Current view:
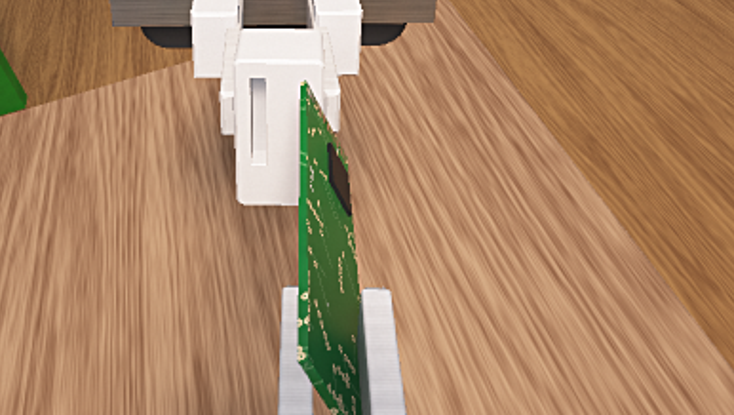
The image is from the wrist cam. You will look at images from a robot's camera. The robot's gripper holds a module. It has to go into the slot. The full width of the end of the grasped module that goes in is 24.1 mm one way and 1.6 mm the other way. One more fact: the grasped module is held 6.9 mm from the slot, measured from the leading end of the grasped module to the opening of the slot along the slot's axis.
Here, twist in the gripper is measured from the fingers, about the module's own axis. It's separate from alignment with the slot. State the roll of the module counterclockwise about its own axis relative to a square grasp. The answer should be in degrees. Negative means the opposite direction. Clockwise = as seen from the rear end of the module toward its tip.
25
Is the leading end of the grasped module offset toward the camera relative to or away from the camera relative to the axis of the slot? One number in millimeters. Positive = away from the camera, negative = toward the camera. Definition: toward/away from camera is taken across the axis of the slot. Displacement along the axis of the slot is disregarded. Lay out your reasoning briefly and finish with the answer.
Tip at (324, 120), slot at (258, 123)
Gap along the axis ≈ 6.9 mm
Pushed straight in, it lands at (323, 103)
Its miss has a component of 22.0 px toward the camera
Scale that way ≈ 3.34 px/mm
Offset = 22.0 / 3.34 = 6.6 mm
=> -6.6
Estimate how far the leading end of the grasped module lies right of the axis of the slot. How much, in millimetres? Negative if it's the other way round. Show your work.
Tip at (324, 120), slot at (258, 123)
Gap along the axis ≈ 6.9 mm
Pushed straight in, it lands at (323, 103)
Its miss has a component of 64.2 px right
Scale that way ≈ 3.98 px/mm
Offset = 64.2 / 3.98 = 16.1 mm
=> 16.1
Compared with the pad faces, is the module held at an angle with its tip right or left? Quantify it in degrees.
0 degrees
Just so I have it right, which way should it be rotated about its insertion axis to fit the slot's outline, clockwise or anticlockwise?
Clockwise
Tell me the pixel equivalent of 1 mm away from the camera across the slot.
3.3
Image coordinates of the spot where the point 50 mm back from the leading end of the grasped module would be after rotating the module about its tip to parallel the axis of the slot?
(332, 304)
